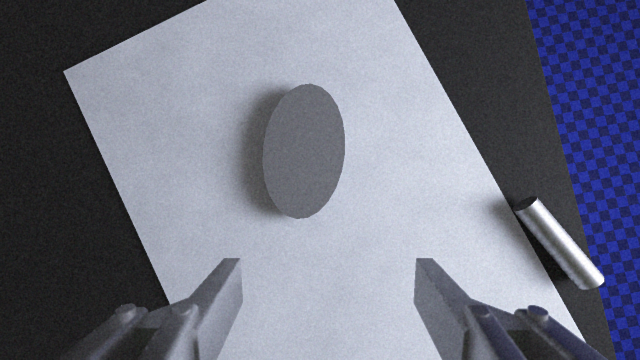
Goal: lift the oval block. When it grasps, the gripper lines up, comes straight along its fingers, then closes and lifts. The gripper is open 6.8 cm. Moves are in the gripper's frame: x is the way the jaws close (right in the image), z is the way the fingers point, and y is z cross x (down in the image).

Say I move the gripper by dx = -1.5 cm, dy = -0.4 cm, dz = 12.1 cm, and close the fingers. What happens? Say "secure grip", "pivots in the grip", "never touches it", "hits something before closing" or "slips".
secure grip

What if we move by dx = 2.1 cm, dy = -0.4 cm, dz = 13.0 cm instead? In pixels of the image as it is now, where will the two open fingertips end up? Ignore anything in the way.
(309, 194) and (393, 194)

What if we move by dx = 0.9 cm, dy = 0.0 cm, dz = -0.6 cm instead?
(262, 288) and (444, 289)

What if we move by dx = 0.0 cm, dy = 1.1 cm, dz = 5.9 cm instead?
(269, 246) and (384, 246)

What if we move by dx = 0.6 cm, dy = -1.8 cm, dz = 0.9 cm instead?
(258, 229) and (424, 229)

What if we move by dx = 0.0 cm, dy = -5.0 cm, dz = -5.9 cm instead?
(133, 191) and (534, 190)

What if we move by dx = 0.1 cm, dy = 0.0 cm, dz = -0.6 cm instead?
(240, 288) and (422, 289)

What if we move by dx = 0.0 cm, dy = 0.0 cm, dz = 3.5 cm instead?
(260, 245) and (394, 245)

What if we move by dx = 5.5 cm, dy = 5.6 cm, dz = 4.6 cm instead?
(362, 329) and (481, 330)
